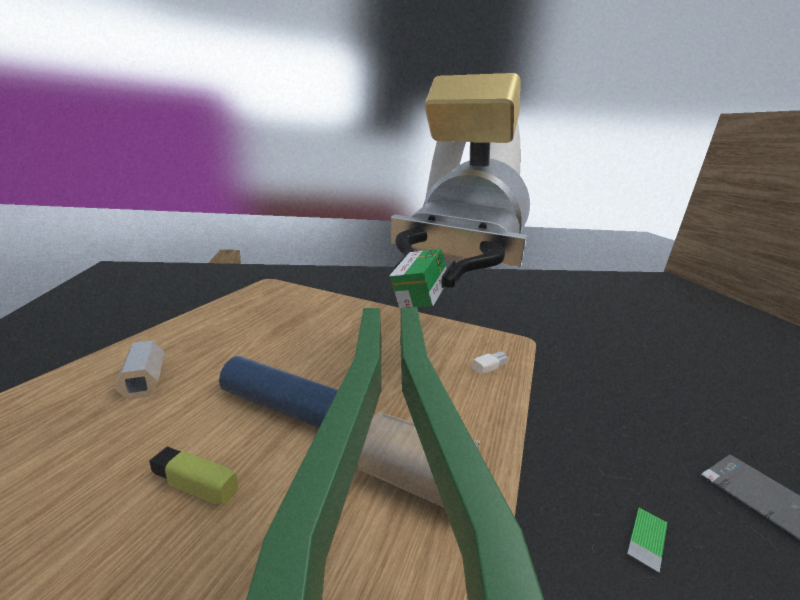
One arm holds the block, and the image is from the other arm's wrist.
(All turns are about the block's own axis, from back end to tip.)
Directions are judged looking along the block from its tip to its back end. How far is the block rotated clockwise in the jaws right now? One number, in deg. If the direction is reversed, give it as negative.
-17
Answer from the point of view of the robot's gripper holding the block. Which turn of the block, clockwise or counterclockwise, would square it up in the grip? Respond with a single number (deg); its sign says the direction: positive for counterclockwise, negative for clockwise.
+17
